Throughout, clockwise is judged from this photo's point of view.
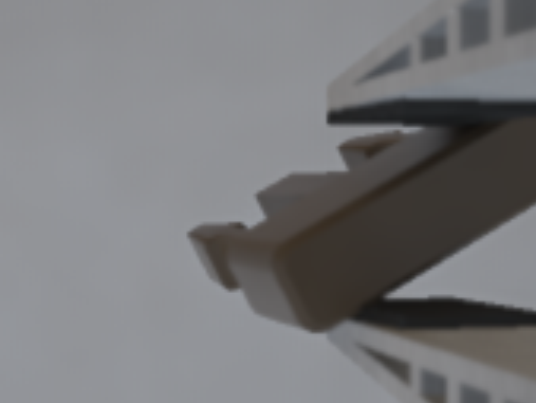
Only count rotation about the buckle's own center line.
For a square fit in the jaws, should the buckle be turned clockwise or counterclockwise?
clockwise
